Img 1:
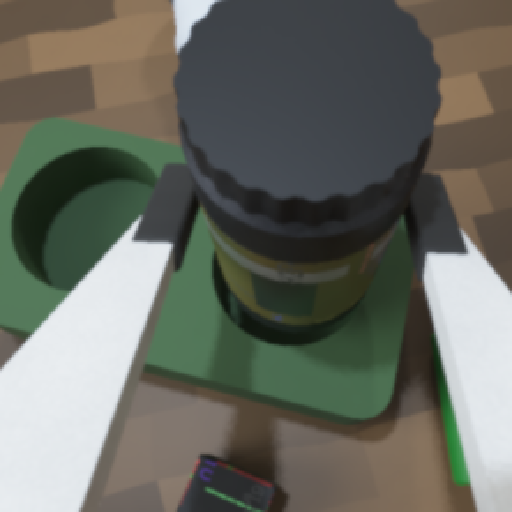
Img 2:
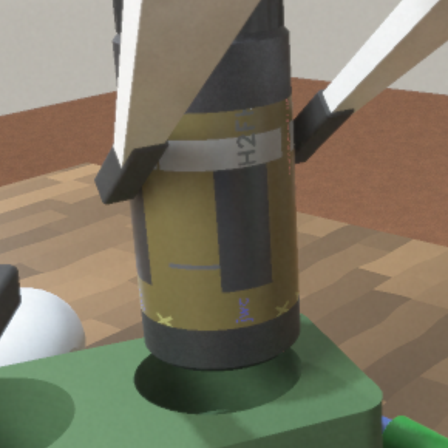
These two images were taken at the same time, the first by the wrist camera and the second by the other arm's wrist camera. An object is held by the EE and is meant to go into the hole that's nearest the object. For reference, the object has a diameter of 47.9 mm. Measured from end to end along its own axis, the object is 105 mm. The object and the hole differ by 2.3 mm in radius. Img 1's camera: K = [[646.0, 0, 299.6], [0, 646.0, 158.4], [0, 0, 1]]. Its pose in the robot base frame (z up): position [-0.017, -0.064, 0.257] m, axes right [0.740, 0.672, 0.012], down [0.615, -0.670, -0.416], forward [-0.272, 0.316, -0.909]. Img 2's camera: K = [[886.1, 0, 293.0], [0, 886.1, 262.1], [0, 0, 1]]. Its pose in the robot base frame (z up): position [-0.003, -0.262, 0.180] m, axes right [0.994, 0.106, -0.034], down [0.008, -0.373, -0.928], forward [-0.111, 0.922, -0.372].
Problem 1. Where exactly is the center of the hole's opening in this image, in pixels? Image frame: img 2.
(218, 370)
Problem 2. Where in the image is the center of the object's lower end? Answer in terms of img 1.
(298, 256)
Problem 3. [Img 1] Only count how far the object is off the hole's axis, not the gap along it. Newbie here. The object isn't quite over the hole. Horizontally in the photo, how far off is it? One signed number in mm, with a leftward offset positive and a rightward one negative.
-2.4 mm
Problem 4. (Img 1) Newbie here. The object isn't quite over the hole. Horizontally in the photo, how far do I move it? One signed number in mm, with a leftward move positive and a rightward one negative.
+2.4 mm
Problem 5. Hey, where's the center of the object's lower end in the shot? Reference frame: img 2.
(223, 337)
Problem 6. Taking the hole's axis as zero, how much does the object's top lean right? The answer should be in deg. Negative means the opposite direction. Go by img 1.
0
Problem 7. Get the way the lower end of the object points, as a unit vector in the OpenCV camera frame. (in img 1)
[-0.02, 0.43, 0.90]
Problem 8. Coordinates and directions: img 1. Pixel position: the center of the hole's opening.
(290, 265)
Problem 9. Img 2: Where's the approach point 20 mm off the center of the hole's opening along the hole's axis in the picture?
(214, 311)
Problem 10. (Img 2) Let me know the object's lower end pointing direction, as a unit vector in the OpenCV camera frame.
[0.04, 0.93, 0.36]
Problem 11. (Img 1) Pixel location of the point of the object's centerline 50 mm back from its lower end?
(301, 197)
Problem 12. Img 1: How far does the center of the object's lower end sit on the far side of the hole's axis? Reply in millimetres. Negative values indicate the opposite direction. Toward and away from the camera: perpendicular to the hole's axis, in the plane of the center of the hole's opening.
-0.1
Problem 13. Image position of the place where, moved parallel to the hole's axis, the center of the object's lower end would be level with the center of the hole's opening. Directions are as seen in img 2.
(225, 367)
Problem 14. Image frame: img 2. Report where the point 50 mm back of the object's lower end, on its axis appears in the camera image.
(212, 181)
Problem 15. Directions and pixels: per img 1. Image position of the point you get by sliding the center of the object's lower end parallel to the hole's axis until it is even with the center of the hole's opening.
(298, 265)
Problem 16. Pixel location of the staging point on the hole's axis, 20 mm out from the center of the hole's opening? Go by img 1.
(290, 247)
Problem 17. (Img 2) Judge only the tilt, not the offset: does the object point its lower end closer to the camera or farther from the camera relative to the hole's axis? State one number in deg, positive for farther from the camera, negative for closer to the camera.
-1
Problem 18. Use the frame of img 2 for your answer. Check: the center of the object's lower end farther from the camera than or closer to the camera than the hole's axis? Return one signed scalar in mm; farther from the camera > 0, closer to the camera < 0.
1.1
